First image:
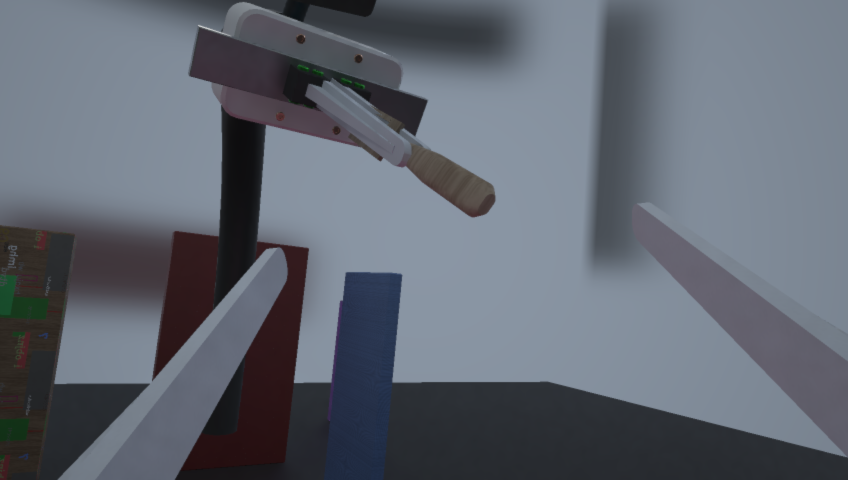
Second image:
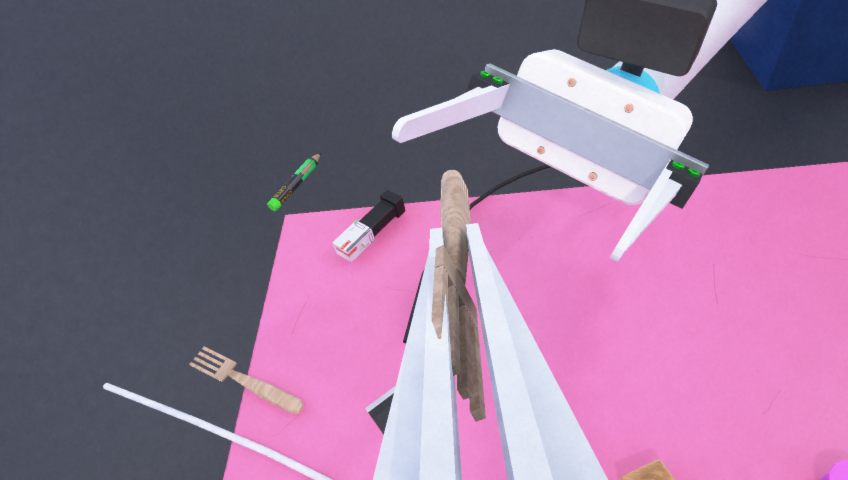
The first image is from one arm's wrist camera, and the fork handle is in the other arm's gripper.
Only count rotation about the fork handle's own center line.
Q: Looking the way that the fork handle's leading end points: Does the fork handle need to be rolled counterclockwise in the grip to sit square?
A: no
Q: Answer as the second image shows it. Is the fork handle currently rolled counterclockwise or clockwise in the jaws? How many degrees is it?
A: 19 degrees counterclockwise
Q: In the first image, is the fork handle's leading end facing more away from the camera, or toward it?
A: toward
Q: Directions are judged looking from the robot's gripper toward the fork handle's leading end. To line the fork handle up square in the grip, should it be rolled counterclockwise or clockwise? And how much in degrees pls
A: 19 degrees clockwise
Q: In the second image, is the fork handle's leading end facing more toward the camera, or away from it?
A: away
